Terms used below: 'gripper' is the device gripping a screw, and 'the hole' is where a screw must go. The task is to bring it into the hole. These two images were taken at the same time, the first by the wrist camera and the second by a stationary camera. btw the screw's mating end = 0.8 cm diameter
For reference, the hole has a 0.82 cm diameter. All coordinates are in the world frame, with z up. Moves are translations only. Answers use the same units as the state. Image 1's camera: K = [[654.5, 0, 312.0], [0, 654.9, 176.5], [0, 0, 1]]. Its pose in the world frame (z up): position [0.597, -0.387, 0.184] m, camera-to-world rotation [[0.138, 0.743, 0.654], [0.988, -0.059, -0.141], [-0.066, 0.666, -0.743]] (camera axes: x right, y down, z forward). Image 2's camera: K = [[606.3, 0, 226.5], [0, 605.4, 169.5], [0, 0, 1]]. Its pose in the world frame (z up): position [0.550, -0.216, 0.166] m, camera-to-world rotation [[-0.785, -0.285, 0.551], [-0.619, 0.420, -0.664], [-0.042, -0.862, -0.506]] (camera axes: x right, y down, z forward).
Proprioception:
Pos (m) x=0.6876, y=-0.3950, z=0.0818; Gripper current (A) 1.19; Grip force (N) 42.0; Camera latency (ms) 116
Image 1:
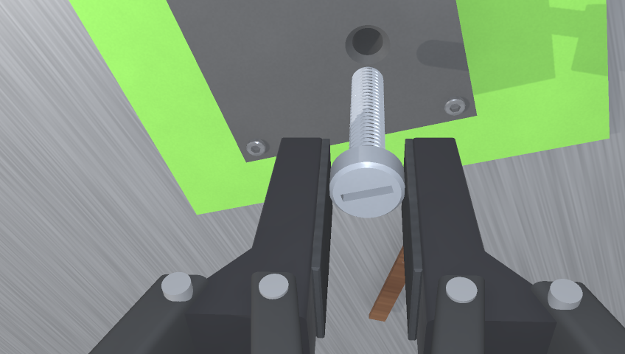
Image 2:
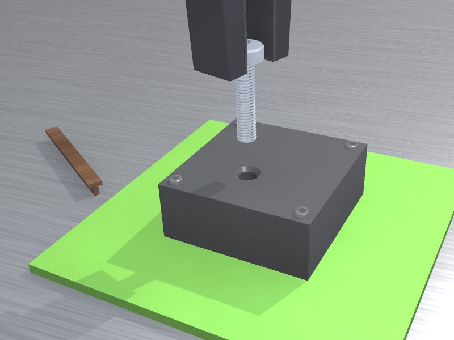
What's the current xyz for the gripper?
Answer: x=0.6876, y=-0.3950, z=0.0818
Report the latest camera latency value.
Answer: 116 ms
